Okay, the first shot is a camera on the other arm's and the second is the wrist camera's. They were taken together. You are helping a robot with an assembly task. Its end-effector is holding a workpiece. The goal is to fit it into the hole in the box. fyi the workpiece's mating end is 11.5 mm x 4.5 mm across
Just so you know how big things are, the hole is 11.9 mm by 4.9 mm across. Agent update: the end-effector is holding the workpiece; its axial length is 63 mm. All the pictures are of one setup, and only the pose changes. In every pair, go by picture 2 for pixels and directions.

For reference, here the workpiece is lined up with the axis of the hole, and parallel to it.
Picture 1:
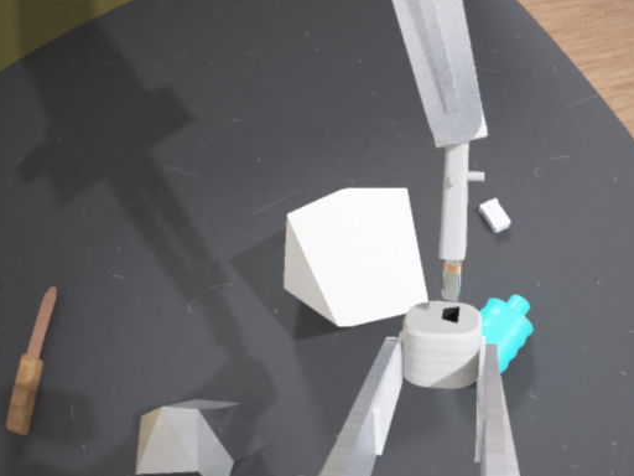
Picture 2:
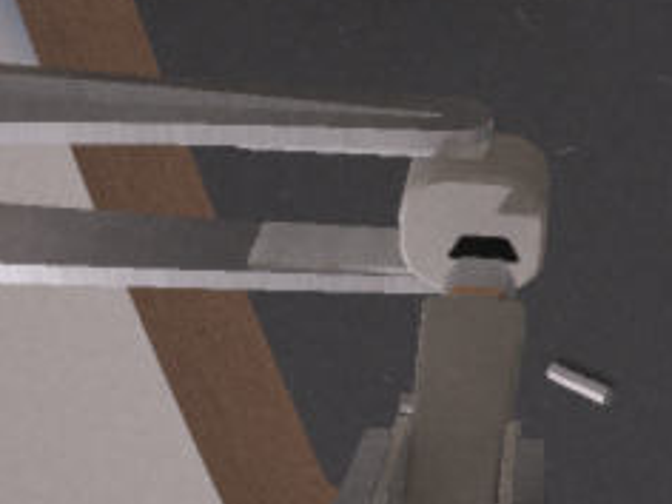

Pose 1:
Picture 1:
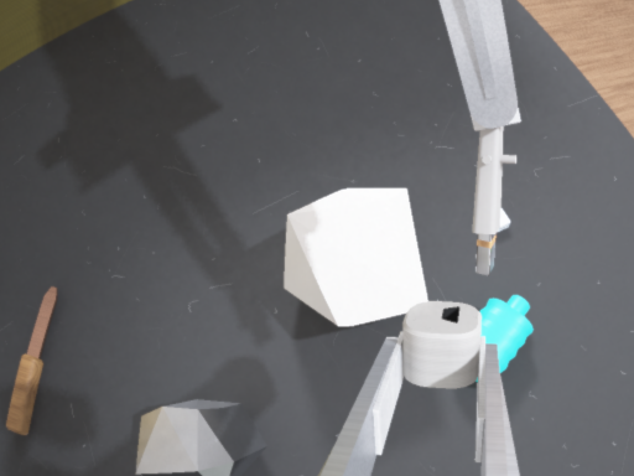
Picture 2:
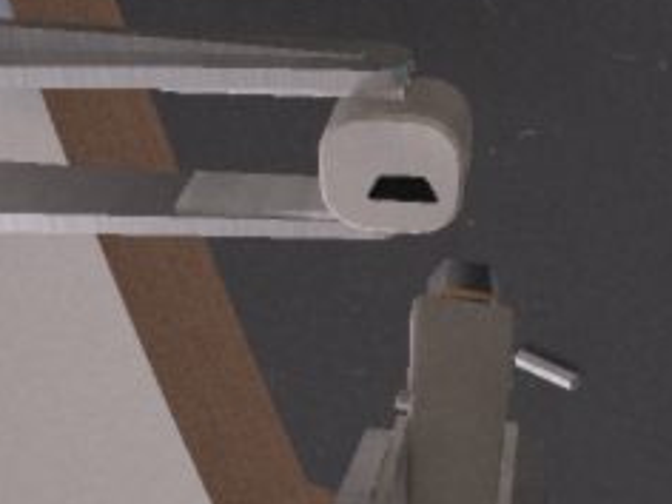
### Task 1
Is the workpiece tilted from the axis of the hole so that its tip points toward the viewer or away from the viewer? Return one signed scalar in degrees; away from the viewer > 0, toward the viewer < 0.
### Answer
0.7
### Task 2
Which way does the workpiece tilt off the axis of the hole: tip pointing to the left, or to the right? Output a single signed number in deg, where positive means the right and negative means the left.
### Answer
-2.9
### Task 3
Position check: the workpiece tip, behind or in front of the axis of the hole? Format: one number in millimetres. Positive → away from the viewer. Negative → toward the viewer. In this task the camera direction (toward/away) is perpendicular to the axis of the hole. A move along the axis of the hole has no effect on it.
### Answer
7
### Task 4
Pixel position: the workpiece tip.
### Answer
x=466, y=272
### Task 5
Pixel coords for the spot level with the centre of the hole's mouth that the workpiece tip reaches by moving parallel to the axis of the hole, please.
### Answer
x=471, y=240
